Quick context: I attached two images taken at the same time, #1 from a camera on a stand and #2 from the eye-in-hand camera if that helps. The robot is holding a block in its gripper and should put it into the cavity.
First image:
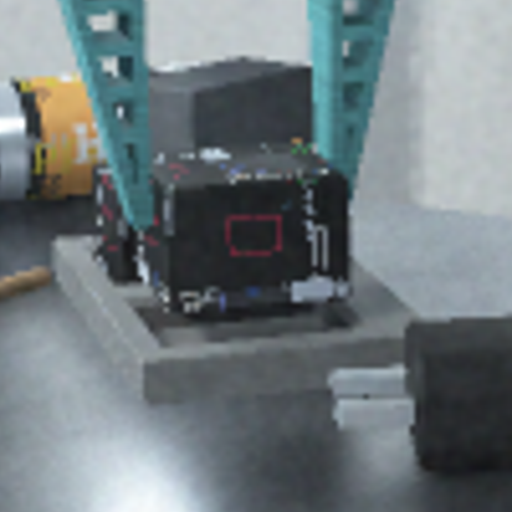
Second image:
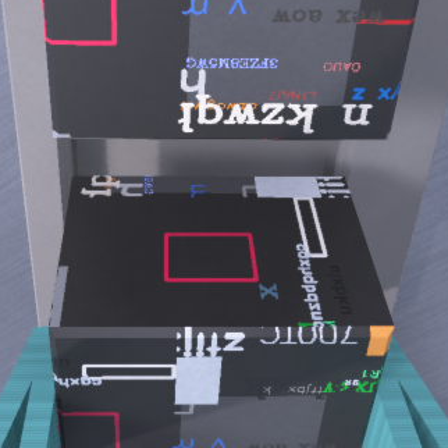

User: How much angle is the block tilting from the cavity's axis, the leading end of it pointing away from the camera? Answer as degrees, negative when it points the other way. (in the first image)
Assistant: 0
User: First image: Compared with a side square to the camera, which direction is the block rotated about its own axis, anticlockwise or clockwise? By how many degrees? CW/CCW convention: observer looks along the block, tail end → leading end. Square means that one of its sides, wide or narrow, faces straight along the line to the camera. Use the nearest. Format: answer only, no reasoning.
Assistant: Anticlockwise, 12°
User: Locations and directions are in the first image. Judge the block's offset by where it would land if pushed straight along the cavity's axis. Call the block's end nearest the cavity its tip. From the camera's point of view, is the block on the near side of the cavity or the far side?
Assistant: The far side.
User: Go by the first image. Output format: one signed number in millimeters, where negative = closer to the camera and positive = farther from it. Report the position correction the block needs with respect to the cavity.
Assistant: -1
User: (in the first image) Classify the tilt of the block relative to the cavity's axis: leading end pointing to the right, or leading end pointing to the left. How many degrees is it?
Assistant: 0°
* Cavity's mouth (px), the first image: [244, 312]
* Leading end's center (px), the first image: [242, 287]
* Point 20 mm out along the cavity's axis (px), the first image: [240, 228]
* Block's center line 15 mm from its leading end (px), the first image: [239, 223]
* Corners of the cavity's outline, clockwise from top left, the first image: [134, 299], [313, 282], [360, 326], [169, 345]
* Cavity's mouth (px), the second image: [201, 245]
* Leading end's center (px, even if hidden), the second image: [203, 267]
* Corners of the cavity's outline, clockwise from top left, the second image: [69, 146], [342, 148], [310, 327], [81, 328]
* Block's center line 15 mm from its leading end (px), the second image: [208, 345]
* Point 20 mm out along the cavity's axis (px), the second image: [207, 344]
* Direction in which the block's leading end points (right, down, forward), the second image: [-0.02, -0.51, 0.86]
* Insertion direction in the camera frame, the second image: [-0.02, -0.51, 0.86]
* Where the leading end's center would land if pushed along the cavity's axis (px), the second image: [201, 242]
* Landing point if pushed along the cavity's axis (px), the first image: [243, 311]
